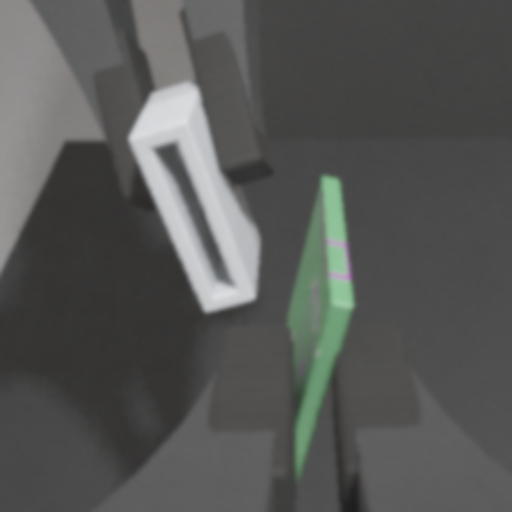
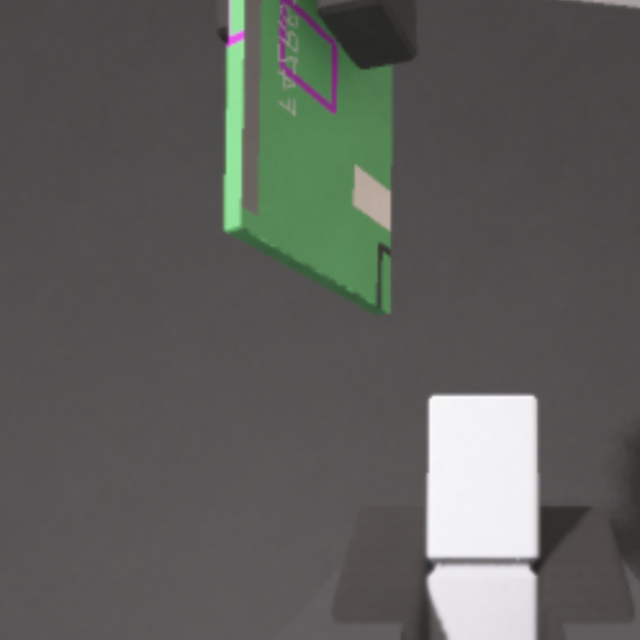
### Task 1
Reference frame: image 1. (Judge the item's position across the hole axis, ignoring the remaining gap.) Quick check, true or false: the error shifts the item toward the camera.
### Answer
True
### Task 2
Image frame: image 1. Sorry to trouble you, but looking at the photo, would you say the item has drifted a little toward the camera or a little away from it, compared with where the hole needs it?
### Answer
toward
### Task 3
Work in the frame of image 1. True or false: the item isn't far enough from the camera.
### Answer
True
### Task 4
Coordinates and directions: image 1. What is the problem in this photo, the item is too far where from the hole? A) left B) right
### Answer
B
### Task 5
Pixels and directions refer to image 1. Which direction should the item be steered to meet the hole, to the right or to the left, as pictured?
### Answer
It should be steered to the left.
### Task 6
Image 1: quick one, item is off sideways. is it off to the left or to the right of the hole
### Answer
to the right
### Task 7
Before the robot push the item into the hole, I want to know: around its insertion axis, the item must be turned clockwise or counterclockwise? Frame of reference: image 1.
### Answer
Counterclockwise
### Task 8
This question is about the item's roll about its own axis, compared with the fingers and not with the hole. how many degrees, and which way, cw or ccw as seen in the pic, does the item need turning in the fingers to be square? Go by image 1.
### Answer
15° ccw
